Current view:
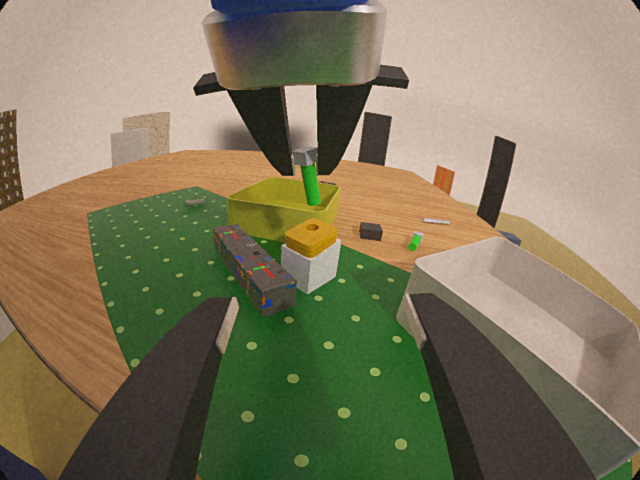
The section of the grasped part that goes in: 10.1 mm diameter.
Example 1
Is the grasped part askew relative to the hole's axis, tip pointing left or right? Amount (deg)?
right, 8.4°
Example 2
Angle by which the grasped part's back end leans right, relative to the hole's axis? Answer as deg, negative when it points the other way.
-8.4
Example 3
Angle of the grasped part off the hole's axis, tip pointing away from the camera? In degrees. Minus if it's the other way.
3.0
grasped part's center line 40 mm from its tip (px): [304, 150]
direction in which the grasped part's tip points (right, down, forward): [0.15, 0.80, 0.58]
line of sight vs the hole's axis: 60.4°
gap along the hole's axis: 19.9 mm
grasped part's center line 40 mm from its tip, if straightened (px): [313, 149]
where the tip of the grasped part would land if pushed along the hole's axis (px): [314, 226]
